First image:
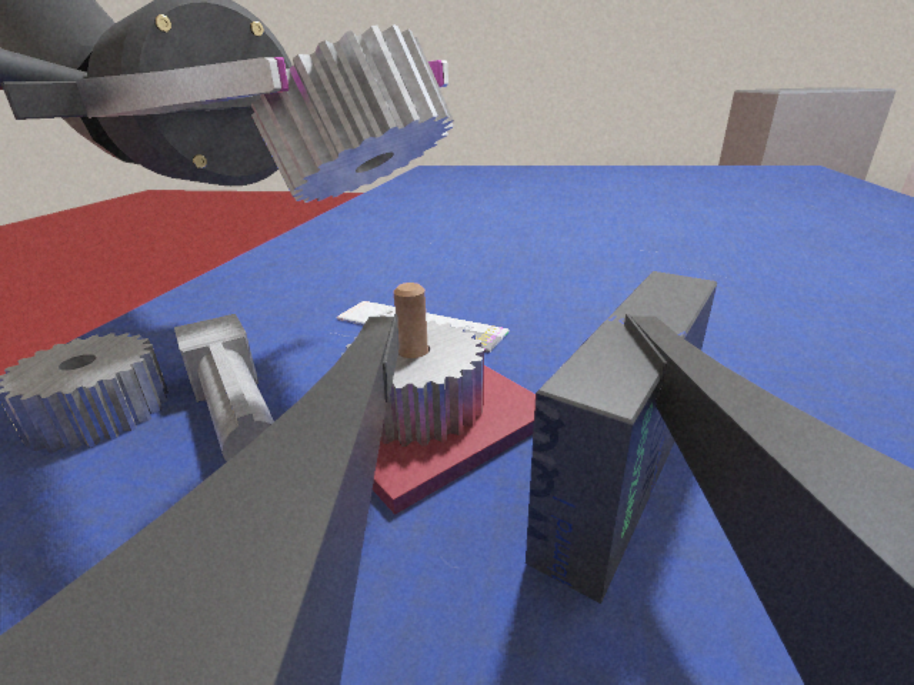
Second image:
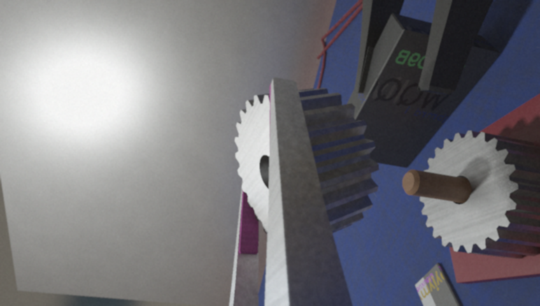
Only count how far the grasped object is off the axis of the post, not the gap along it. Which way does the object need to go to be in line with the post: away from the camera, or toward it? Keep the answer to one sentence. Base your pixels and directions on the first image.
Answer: It needs to go away from the camera.
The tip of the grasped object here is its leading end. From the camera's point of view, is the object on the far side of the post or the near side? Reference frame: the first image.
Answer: The near side
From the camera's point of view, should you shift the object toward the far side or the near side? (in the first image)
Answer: The far side
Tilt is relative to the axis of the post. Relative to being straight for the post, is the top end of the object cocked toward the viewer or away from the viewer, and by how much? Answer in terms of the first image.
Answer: Away from the viewer, 20°
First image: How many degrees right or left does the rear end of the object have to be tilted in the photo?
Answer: 21° right.
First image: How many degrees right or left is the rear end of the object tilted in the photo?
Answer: 21° left.
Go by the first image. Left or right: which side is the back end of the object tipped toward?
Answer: Left
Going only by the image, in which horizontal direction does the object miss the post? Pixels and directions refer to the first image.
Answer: Leftward
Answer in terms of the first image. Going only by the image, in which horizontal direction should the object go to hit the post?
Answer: Rightward
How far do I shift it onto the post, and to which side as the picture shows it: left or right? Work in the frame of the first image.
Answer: 7 mm to the right
